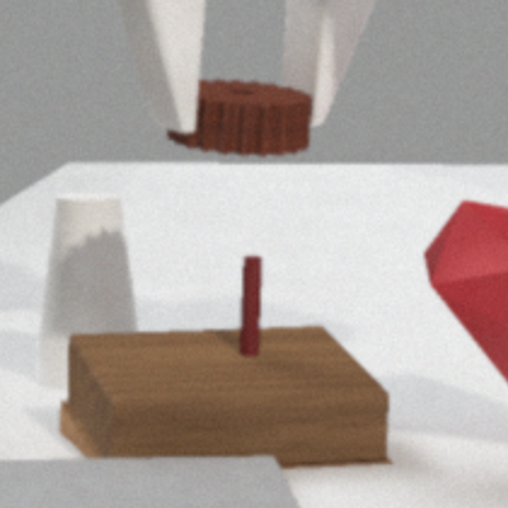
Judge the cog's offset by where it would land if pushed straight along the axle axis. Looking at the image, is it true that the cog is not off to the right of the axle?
Yes

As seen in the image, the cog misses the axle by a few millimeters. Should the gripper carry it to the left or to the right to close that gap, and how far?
To the right, 4.8 mm

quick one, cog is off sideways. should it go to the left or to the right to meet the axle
to the right

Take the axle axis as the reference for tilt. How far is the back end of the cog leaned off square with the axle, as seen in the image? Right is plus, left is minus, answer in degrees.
2.1°

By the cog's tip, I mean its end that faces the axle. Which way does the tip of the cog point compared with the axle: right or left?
Left
